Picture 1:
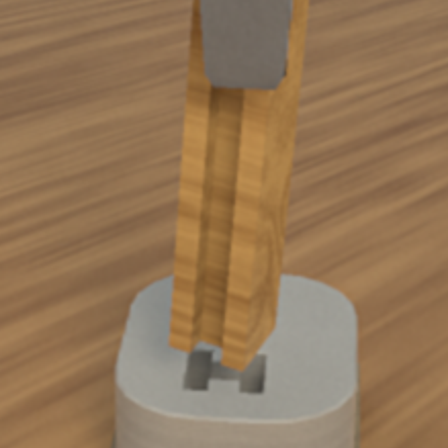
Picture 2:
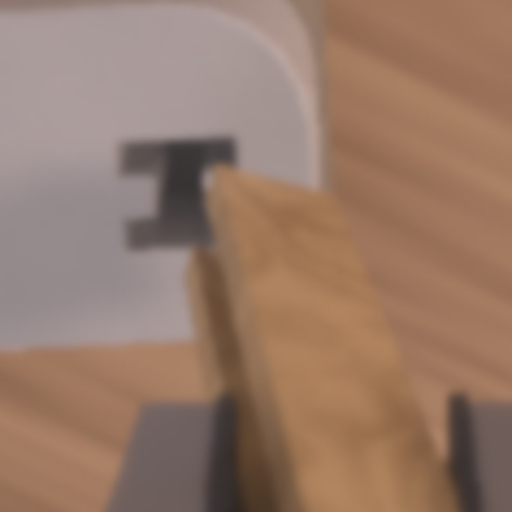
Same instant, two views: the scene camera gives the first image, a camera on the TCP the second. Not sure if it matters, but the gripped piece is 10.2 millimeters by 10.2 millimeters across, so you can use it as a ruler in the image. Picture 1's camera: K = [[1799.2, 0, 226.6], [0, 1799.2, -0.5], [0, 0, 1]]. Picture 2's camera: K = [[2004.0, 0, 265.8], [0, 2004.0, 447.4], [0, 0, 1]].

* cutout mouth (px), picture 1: (225, 370)
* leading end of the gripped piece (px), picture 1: (222, 339)
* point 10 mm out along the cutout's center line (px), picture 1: (227, 302)
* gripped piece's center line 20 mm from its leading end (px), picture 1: (233, 206)
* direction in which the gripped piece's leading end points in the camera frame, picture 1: [-0.07, 0.89, 0.45]
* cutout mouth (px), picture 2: (180, 195)
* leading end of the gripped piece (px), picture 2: (257, 233)
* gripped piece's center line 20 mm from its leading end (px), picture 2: (284, 328)
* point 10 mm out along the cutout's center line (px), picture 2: (171, 244)
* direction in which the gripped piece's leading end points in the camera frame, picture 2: [-0.11, -0.45, 0.89]
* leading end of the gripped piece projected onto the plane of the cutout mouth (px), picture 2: (260, 192)
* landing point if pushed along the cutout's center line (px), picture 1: (221, 398)
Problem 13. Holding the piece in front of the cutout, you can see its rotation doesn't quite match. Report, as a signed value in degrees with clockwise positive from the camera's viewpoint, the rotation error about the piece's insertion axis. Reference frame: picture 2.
+20 degrees
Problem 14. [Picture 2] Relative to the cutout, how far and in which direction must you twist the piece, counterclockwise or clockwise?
Twist it 20° counterclockwise.
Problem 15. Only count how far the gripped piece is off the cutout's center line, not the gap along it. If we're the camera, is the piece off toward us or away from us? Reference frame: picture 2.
toward us
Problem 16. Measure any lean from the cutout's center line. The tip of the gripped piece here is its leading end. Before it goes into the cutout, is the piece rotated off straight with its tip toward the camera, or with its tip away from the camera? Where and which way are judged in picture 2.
It's rotated with its tip away from the camera.
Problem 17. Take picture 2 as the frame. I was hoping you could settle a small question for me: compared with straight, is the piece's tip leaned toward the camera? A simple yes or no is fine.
No
